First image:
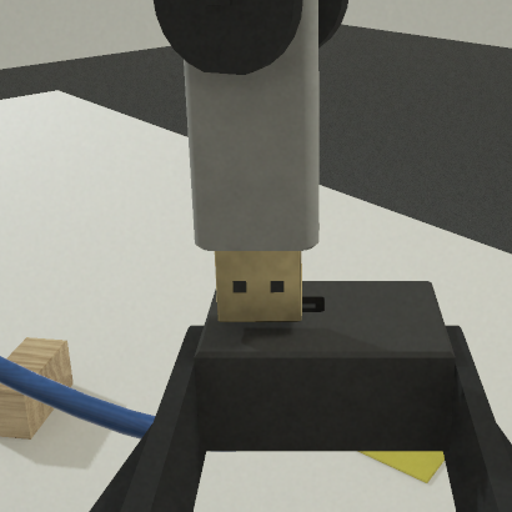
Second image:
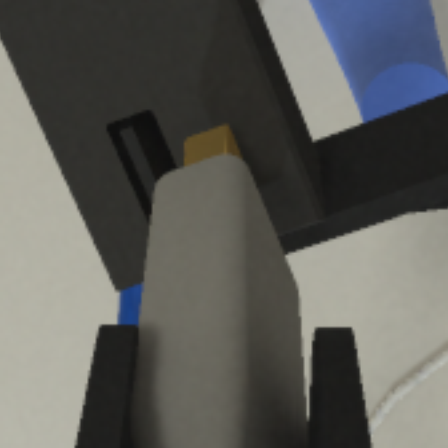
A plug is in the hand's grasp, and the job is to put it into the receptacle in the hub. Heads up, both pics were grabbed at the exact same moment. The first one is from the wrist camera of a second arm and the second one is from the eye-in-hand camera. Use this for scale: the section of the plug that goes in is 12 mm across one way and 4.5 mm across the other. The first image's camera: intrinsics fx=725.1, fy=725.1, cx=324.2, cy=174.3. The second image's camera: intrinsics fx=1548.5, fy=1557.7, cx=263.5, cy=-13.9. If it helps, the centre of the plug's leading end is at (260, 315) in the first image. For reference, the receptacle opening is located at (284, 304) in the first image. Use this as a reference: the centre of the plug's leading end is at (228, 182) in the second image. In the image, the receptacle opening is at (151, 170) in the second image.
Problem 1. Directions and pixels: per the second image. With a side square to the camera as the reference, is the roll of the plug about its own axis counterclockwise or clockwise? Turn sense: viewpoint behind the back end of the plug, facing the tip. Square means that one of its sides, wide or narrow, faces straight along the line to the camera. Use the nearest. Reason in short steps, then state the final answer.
Across its tip, its midline runs from (207, 189) to (249, 174)
Square to the camera, that would run from (205, 181) to (251, 182)
So it's rolled about 22° counterclockwise
=> counterclockwise

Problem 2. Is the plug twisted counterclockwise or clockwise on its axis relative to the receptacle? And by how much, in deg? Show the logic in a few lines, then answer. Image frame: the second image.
Across its tip, its midline runs from (207, 189) to (249, 174)
Matched to the receptacle, that would run from (207, 189) to (249, 174)
So it's rolled about 0°
=> 0 degrees

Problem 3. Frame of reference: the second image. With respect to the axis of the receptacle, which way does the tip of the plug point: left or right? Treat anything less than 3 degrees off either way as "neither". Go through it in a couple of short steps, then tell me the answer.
Tip at (228, 182)
30 mm back along its center line: (225, 348)
If it were straight, that would be at (225, 348)
The difference has a component of 0.4 px left
At about 12.42 px/mm, that's 0.4 / 12.42 = 0.0 mm
Its back end leans asin(0.0 / 30) = 0° that way
=> neither

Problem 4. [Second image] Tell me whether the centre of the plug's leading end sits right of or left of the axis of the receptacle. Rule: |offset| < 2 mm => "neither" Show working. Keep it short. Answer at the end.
Tip at (228, 182), receptacle at (151, 170)
Gap along the axis ≈ 2.0 mm
Pushed straight in, it lands at (228, 173)
Its miss has a component of 76.9 px right
Scale that way ≈ 10.01 px/mm
Offset = 76.9 / 10.01 = 7.7 mm
=> right

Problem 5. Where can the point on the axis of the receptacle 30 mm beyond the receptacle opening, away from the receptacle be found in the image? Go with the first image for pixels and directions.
(280, 116)

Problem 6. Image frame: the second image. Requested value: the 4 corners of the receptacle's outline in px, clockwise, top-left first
(104, 125), (151, 108), (197, 215), (151, 231)

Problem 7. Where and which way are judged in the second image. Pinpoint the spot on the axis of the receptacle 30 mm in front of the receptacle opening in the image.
(131, 331)

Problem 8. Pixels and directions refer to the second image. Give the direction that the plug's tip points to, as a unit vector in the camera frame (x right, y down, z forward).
[-0.01, -0.33, 0.95]

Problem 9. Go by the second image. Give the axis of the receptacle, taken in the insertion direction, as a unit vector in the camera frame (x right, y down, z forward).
[-0.01, -0.32, 0.95]

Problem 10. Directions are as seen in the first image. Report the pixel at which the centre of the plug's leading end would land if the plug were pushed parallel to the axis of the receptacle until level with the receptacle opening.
(261, 327)
